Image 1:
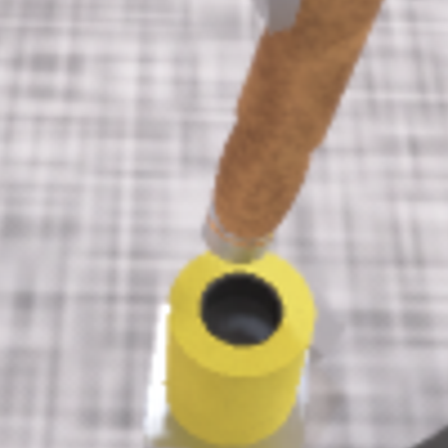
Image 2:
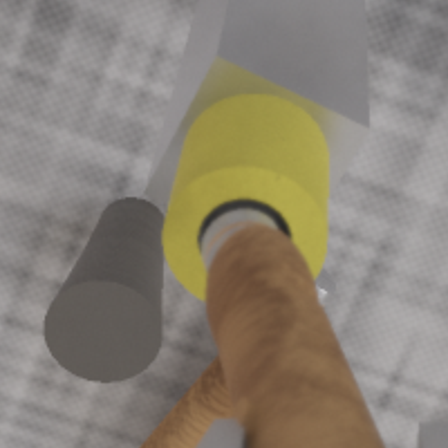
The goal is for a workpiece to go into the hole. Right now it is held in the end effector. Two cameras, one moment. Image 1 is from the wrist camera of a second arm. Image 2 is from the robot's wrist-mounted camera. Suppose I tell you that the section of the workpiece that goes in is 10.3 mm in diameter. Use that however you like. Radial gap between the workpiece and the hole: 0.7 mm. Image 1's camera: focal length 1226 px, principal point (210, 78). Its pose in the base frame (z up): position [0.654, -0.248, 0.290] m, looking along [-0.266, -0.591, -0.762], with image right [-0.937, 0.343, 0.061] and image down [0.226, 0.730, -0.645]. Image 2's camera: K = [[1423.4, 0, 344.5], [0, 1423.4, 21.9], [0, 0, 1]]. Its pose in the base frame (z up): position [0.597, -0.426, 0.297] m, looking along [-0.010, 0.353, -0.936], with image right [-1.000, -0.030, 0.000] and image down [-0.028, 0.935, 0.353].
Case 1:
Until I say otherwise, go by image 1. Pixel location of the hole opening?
(241, 308)
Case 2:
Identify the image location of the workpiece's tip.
(234, 238)
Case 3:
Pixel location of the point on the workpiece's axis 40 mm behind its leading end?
(314, 33)
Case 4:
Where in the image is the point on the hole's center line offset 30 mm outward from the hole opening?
(259, 195)
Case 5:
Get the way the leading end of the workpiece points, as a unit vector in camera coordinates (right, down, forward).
[-0.24, 0.73, 0.64]
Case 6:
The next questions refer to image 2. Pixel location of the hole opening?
(245, 240)
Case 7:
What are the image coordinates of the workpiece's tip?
(240, 245)
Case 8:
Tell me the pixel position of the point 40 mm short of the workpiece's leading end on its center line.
(301, 414)
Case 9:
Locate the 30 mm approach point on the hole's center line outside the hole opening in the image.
(227, 369)
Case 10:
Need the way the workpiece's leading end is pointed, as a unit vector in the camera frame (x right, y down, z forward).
[-0.22, -0.28, 0.93]
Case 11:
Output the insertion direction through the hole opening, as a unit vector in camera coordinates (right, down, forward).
[0.00, -0.35, 0.94]
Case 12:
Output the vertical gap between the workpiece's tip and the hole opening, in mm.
11.0 mm
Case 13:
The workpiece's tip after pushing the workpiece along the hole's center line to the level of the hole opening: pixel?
(246, 203)
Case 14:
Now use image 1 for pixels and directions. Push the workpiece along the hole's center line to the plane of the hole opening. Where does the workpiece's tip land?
(229, 277)
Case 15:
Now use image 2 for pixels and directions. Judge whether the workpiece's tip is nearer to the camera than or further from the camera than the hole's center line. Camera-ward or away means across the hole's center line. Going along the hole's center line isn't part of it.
Nearer
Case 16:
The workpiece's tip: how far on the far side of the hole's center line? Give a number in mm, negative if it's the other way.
-5.6
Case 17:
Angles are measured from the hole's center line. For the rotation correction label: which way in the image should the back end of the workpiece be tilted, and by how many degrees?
Left, 12°
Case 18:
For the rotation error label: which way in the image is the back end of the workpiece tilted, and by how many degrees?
Right, 12°
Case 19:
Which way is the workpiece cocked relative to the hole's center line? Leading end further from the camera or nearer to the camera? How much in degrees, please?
Further, 6°
